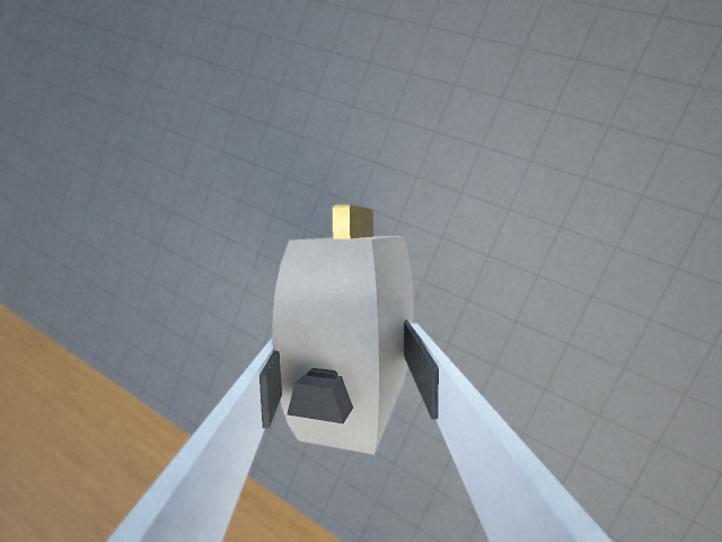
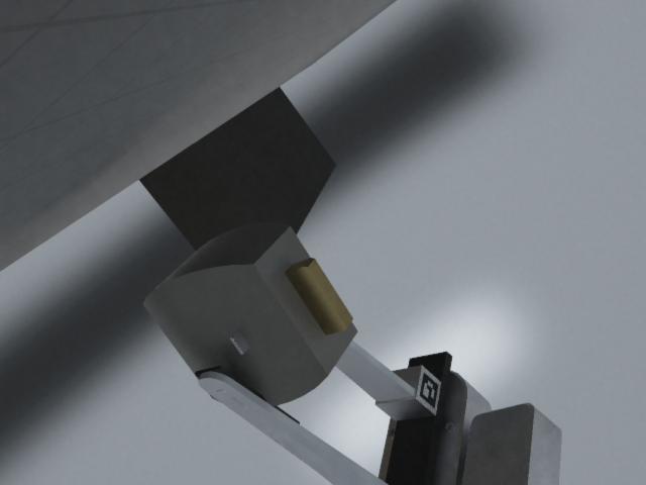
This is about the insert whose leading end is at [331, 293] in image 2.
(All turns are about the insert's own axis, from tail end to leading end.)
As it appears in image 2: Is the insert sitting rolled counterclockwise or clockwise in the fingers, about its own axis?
Clockwise

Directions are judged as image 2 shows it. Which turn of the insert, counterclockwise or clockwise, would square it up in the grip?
Counterclockwise

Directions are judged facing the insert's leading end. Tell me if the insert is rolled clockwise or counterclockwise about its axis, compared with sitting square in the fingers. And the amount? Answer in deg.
20 degrees clockwise

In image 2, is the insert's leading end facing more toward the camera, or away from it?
Toward

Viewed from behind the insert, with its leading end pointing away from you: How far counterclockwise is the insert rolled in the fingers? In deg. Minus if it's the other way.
+20
